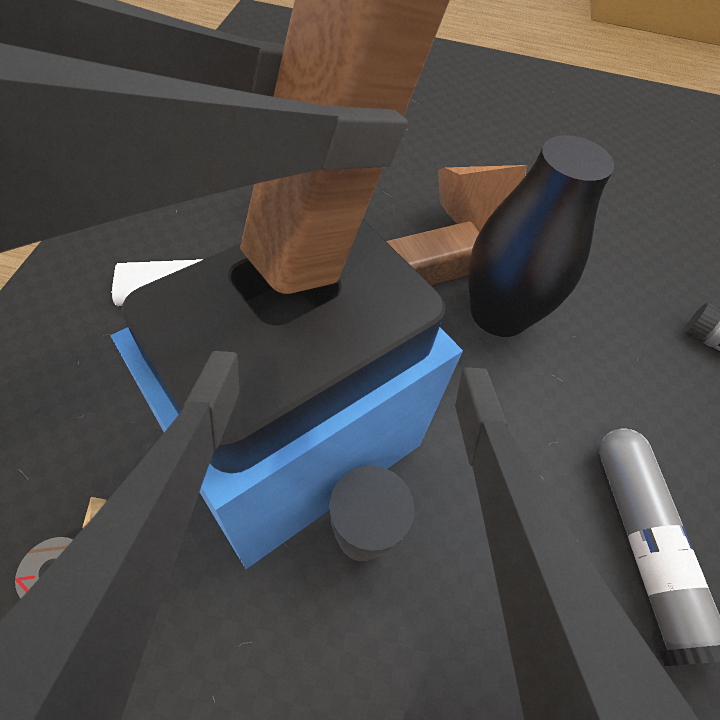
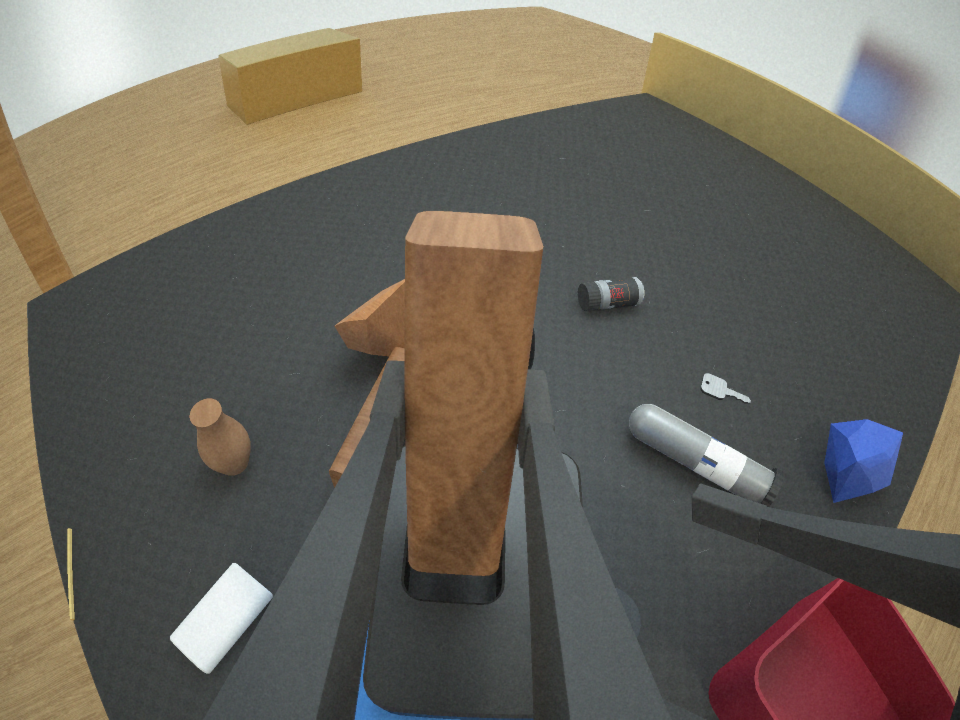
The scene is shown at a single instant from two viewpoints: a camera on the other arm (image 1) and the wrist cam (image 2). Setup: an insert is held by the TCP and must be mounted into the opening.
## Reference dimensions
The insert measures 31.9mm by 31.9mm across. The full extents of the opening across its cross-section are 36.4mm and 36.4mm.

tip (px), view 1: (290, 262)
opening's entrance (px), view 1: (285, 280)
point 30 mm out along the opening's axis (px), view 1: (281, 224)
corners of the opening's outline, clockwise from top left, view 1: (223, 270), (297, 236), (346, 290), (270, 329)
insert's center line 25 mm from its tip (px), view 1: (307, 208)
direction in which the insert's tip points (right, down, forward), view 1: [-0.33, 0.66, 0.67]
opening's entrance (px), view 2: (454, 555)
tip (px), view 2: (455, 539)
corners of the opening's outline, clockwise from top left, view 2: (411, 509), (503, 515), (501, 603), (401, 596)
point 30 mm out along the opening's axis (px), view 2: (456, 524)
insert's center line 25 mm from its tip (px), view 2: (458, 491)
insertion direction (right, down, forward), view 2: [-0.06, 0.65, 0.76]
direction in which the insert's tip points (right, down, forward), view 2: [-0.07, 0.86, 0.51]
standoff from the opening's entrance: 8.4 mm
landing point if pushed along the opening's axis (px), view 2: (454, 547)
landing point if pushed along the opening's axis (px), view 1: (291, 276)
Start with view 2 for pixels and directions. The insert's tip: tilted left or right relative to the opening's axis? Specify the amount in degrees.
0°
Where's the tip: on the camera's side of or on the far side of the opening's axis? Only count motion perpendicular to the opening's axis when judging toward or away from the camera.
far side
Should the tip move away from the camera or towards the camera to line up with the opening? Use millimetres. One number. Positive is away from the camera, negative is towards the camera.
-3.0
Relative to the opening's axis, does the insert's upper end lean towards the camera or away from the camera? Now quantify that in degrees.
19° away
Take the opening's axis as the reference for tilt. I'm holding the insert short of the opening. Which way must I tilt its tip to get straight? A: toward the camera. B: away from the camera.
B
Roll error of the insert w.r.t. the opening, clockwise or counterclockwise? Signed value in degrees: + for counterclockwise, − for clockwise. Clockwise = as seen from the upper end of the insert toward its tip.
0
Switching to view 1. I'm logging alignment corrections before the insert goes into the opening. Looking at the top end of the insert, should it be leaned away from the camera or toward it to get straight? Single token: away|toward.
toward
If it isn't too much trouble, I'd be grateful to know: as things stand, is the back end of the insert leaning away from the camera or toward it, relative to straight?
Away
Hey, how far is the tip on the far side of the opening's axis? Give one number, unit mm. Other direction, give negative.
1.7
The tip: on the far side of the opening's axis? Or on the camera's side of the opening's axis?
far side
